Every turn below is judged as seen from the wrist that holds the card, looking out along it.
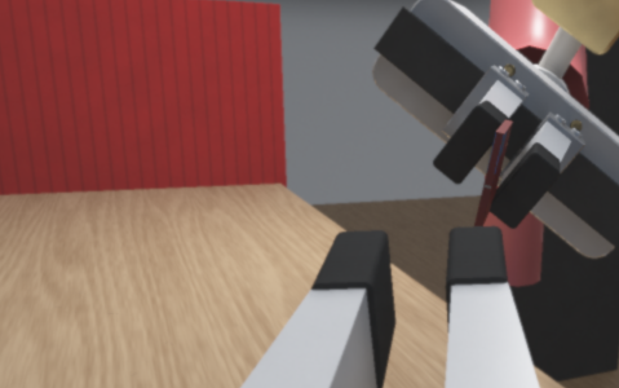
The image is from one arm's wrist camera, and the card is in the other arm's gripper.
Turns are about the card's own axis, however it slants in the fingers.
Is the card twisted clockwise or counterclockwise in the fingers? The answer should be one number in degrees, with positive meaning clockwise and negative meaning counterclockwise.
+26
